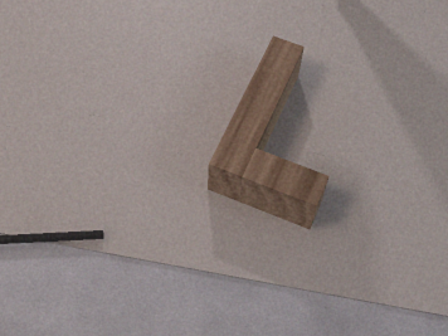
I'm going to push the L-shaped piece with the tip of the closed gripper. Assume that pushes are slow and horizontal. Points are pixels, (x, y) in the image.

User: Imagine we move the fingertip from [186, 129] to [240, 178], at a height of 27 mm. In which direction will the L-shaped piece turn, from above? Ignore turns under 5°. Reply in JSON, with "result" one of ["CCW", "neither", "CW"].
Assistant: {"result": "CCW"}
